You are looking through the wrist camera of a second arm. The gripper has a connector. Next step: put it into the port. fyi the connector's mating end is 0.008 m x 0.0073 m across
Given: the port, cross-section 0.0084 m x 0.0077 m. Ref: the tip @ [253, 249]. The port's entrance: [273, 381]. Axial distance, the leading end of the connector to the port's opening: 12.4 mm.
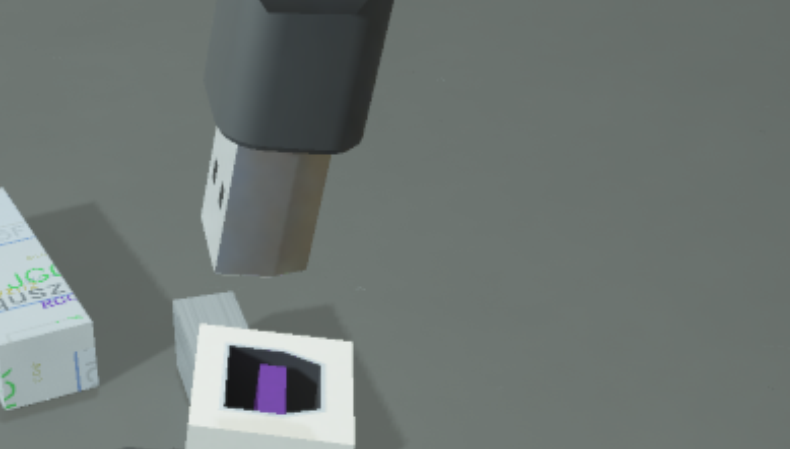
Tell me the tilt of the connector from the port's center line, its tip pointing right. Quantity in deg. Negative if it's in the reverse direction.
-2.9

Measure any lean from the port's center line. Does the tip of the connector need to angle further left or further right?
Further right

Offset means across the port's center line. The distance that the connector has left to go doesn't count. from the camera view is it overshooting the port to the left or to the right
to the left

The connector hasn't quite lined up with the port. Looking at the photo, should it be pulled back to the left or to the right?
It should be pulled back to the right.

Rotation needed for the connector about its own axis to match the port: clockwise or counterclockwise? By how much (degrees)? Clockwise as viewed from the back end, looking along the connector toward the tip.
11.0 degrees clockwise

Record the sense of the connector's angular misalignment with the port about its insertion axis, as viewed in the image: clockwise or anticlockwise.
anticlockwise

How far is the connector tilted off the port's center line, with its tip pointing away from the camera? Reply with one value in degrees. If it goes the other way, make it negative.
-0.5

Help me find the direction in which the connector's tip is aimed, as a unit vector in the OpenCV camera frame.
[-0.12, 0.84, 0.52]

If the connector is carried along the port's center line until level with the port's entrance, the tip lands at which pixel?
[236, 376]

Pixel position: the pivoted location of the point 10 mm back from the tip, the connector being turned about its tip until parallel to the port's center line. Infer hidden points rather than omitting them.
[268, 136]
